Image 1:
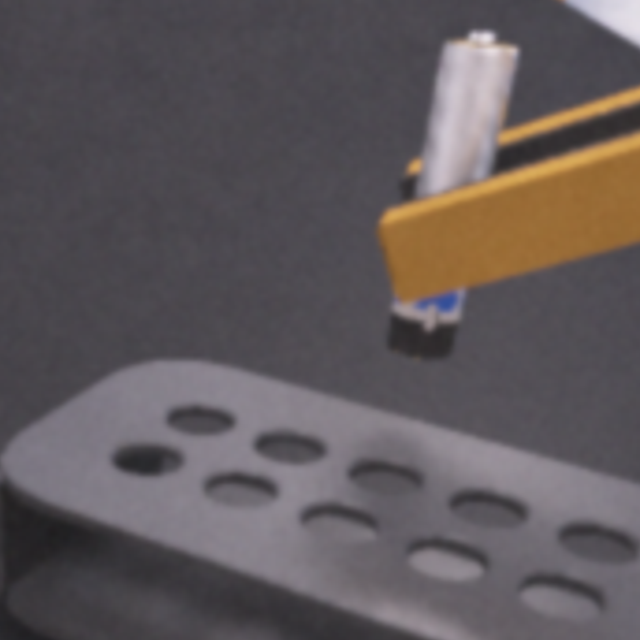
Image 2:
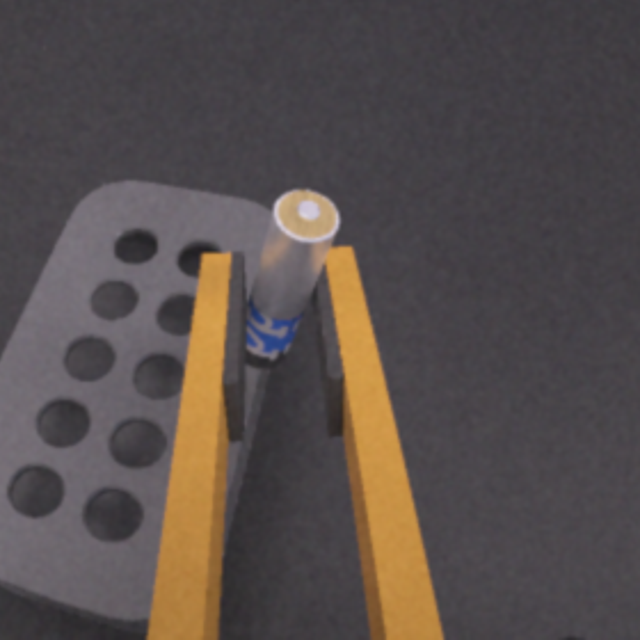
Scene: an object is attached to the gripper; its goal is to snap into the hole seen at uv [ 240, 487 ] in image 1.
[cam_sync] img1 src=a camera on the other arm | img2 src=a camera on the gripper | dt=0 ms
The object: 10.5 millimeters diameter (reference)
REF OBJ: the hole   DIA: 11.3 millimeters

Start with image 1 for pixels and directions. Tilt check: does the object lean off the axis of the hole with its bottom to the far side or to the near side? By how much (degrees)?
Near side, 9°
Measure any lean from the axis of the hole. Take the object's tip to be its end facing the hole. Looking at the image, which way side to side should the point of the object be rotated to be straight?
Right
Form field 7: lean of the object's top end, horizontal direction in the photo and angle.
Right, 2°
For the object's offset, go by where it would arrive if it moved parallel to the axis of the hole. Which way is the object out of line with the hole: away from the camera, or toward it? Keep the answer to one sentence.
It is out of line away from the camera.
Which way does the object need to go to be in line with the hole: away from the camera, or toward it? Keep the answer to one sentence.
It needs to go toward the camera.
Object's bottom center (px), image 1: (418, 351)
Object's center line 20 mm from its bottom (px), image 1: (445, 220)
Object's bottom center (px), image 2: (261, 348)
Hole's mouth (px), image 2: (113, 298)
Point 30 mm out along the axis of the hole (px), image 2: (91, 218)
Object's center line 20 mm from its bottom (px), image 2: (279, 296)
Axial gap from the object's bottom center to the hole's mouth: 11.3 mm
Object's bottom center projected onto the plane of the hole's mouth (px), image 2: (260, 372)
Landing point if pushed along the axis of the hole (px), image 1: (405, 415)
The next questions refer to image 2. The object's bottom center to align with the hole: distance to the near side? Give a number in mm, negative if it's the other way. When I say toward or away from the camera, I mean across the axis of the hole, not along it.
-25.1
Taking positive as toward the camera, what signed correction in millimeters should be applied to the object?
-25.1 mm
